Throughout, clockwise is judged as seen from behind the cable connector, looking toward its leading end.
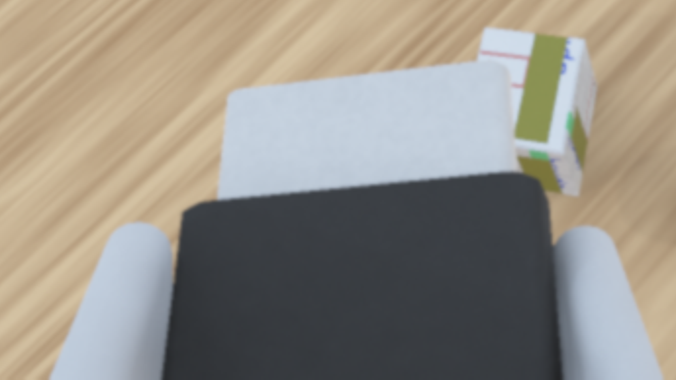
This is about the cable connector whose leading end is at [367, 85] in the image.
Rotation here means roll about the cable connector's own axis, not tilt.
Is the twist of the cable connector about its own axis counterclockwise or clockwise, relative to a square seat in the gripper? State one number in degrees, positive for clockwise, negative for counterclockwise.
-16.5
